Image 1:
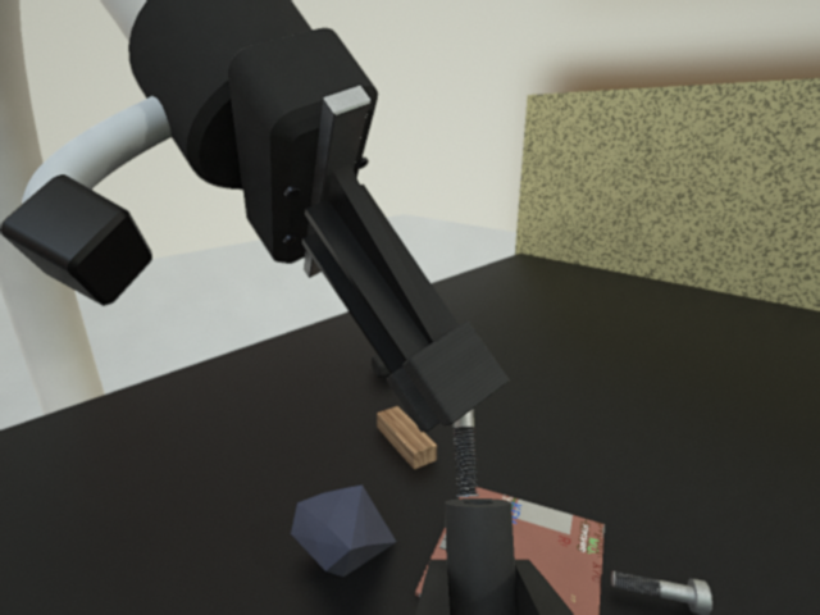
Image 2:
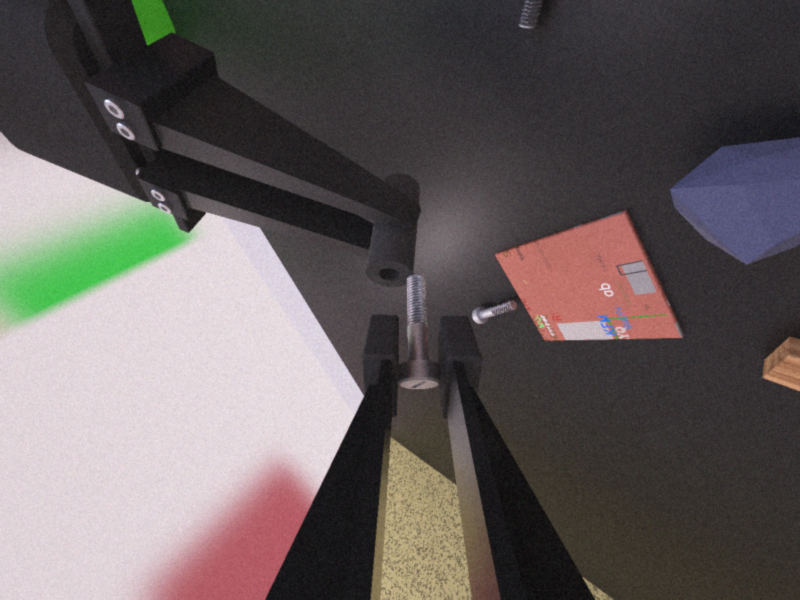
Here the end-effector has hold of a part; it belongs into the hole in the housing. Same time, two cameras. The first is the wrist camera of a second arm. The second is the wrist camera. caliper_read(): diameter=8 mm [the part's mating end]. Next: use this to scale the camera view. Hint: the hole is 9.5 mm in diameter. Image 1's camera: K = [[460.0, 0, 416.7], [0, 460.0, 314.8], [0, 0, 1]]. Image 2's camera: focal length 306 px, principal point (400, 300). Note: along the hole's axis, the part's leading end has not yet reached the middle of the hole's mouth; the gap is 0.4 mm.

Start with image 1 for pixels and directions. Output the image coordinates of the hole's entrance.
(477, 502)
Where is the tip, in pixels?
(468, 496)
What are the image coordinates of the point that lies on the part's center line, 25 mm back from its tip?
(462, 420)
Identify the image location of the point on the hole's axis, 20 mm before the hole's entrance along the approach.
(475, 435)
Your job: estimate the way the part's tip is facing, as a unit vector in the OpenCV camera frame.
[0.04, 0.94, -0.34]
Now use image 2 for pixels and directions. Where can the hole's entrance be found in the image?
(389, 274)
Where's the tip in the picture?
(415, 279)
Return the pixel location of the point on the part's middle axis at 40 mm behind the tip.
(418, 371)
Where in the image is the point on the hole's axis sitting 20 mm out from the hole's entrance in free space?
(383, 316)
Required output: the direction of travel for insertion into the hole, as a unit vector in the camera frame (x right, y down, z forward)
[0.09, -0.87, 0.48]
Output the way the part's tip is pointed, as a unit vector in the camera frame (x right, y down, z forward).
[0.00, -0.88, 0.48]
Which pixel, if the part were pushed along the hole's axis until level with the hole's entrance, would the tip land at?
(416, 278)
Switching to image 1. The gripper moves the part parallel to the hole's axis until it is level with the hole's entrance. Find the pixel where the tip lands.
(468, 497)
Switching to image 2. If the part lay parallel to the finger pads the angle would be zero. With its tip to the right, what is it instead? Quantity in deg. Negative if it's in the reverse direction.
-1
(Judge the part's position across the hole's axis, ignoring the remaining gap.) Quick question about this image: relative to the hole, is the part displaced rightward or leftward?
It's displaced rightward.
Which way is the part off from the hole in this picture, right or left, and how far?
Right, 12 mm
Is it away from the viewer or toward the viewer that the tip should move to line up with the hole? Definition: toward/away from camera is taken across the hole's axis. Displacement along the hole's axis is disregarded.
toward
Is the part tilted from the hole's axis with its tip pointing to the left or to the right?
left
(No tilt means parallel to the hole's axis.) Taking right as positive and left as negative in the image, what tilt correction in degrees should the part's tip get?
5°
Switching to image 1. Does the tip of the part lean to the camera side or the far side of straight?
It leans to the camera side, by 5°.
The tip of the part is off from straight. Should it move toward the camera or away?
away
